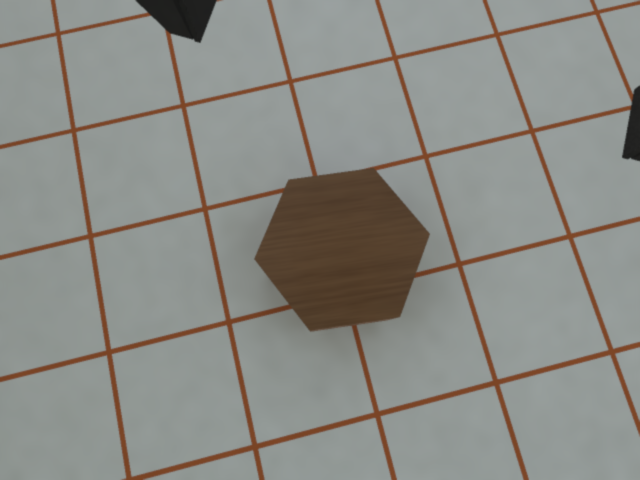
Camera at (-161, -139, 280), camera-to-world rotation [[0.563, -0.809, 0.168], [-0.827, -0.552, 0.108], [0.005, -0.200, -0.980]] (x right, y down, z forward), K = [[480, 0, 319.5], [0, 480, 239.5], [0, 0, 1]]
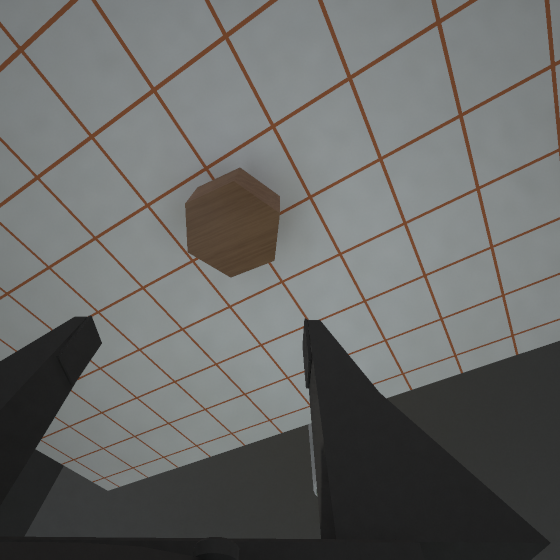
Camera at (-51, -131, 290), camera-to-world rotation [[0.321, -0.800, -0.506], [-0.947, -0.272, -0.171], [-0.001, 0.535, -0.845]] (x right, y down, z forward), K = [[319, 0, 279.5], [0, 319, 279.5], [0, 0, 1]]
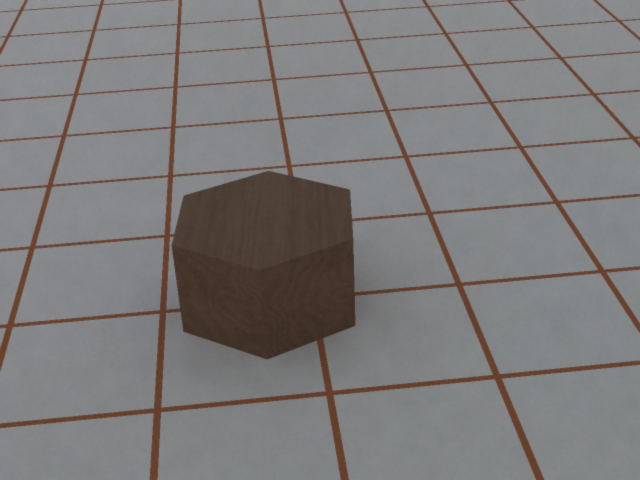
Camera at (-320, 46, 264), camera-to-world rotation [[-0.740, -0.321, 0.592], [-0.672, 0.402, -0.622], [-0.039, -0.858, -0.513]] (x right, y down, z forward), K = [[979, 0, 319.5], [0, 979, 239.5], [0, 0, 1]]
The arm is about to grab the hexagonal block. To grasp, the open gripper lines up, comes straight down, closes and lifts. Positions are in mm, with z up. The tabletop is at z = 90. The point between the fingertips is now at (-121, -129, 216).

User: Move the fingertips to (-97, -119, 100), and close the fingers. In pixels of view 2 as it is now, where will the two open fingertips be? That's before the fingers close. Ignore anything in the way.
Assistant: (178, 159) and (289, 161)

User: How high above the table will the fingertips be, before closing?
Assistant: 10 mm

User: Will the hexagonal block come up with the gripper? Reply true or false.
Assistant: false

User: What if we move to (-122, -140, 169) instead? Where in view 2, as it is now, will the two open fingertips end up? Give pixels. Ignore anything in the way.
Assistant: (175, 266) and (319, 268)

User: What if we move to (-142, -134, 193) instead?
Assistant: (137, 332) and (293, 334)

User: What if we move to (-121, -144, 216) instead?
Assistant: (147, 341) and (347, 344)

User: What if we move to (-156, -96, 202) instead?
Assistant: (21, 350) and (187, 352)

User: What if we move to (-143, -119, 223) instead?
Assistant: (54, 386) and (252, 388)

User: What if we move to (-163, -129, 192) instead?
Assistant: (121, 363) and (265, 364)

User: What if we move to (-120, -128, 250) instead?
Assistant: (17, 429) and (310, 432)
